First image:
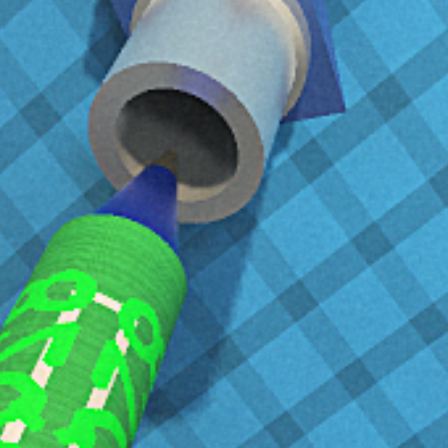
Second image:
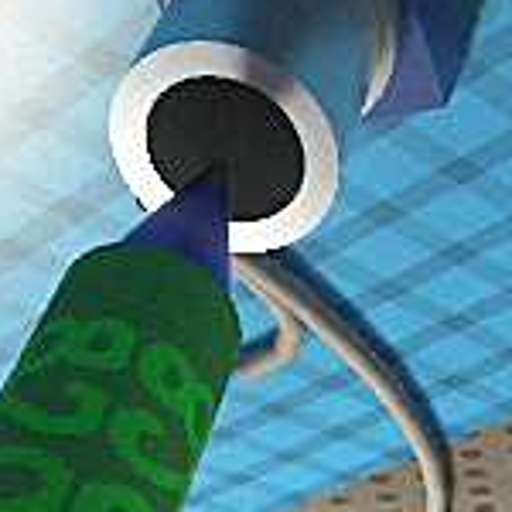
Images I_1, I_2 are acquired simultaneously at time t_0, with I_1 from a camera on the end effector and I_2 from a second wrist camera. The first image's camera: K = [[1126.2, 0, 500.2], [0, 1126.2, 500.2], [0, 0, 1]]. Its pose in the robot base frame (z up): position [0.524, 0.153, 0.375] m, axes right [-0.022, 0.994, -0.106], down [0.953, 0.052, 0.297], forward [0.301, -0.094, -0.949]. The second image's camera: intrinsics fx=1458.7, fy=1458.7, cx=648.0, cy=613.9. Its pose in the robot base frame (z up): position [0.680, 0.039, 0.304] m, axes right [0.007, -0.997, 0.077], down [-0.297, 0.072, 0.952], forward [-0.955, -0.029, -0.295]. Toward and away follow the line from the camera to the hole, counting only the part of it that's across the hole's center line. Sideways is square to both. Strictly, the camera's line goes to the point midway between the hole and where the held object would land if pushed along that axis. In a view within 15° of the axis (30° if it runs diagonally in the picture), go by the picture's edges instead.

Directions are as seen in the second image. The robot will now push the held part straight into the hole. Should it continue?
Yes. It's lined up and straight, so slide it straight in.
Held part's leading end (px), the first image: (171, 155)
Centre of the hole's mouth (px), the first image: (176, 146)
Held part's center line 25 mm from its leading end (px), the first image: (132, 241)
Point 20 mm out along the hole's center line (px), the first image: (147, 213)
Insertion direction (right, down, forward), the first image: [0.02, -0.71, 0.71]
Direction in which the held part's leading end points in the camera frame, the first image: [0.02, -0.71, 0.71]
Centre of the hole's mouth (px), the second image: (225, 151)
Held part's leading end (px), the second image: (221, 165)
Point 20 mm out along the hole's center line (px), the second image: (186, 237)
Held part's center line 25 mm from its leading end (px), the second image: (171, 277)
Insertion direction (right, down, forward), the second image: [0.02, -0.71, 0.71]
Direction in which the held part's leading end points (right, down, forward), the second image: [0.02, -0.71, 0.71]
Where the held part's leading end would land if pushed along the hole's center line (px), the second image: (227, 153)
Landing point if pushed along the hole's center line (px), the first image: (175, 145)
